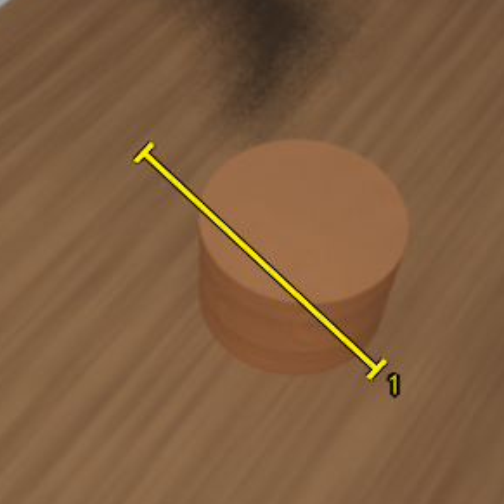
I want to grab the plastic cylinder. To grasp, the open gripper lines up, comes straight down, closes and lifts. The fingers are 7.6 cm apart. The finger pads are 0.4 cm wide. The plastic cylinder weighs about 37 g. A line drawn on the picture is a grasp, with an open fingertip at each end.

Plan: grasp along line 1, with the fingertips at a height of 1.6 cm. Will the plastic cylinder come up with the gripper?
Yes.
